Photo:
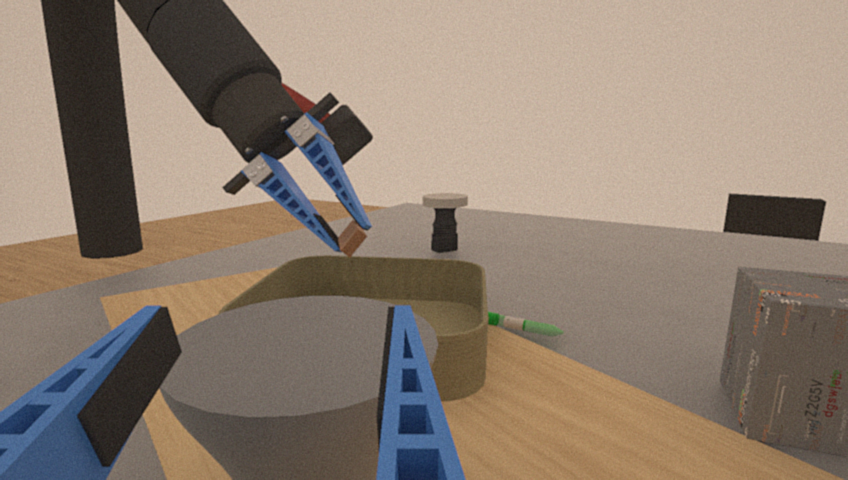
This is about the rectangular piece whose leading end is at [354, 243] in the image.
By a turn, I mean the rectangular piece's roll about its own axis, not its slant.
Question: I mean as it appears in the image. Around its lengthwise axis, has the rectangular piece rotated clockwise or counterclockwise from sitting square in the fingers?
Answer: counterclockwise

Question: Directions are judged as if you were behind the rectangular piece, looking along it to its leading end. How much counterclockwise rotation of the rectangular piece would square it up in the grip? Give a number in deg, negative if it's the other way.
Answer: 9

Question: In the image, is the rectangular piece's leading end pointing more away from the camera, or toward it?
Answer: toward

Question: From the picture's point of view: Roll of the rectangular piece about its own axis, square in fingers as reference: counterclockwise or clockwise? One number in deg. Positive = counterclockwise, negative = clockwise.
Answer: 9
